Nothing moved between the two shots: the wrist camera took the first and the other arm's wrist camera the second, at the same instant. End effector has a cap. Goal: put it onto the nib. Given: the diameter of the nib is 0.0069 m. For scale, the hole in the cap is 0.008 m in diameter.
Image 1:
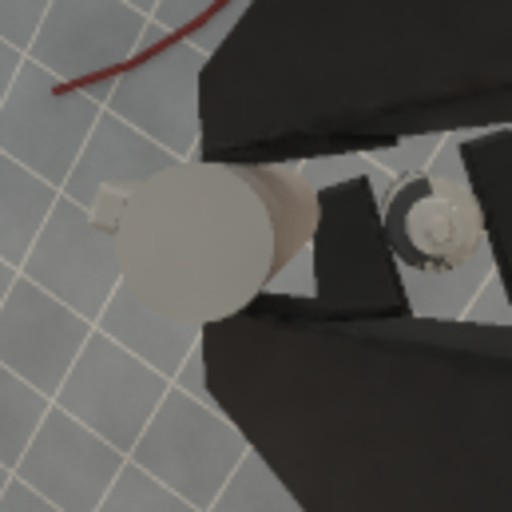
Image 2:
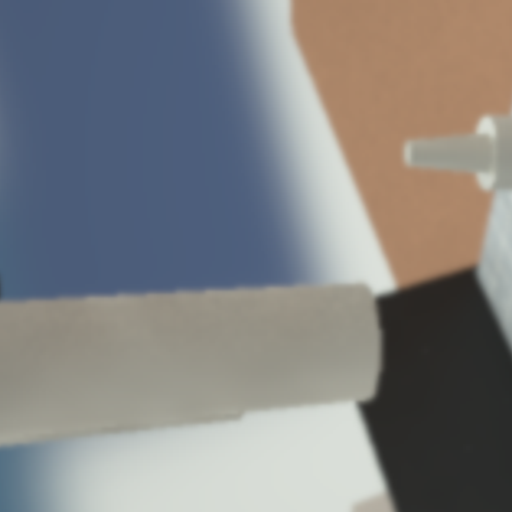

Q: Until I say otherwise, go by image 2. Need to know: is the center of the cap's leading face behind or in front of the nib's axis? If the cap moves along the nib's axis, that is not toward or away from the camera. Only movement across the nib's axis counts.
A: Behind
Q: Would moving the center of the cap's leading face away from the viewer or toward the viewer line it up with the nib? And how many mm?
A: Toward, 9.4 mm
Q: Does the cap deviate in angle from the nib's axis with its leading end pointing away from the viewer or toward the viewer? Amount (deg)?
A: 0 degrees
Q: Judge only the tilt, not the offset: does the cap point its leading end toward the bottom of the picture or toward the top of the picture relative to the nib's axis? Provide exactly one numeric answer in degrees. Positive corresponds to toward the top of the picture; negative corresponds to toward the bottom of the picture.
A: 0
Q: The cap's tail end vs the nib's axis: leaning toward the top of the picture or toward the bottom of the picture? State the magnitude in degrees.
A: 0 degrees
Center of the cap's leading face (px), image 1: [272, 212]
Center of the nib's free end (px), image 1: [441, 232]
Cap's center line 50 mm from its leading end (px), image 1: [194, 243]
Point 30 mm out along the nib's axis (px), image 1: [460, 253]
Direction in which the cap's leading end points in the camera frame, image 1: [0.13, -0.06, 0.99]
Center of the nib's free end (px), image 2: [407, 153]
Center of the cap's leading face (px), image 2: [368, 340]
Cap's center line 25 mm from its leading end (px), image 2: [45, 366]
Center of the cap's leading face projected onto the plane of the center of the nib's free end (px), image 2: [387, 338]
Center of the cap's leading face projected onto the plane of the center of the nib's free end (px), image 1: [273, 211]
